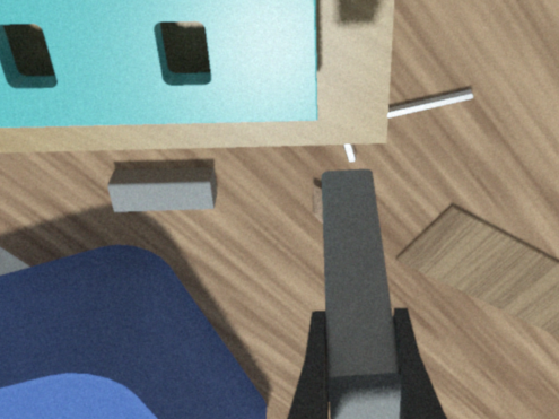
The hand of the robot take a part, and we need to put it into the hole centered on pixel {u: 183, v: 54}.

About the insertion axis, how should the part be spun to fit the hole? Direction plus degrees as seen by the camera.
CW 1.8°
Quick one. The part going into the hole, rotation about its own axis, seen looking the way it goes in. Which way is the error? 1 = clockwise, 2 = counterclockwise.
2
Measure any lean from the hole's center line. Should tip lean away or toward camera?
away
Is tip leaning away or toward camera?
toward
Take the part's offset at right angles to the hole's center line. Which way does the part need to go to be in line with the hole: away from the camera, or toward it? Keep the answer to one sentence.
It needs to go toward the camera.
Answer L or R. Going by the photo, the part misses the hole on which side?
R
